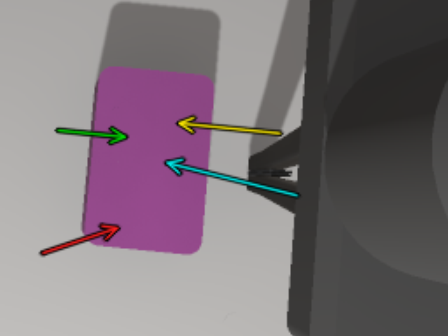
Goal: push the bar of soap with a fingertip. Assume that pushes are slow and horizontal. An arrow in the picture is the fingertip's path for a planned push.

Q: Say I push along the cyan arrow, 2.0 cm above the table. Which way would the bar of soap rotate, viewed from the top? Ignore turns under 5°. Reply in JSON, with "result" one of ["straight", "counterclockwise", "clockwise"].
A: {"result": "straight"}
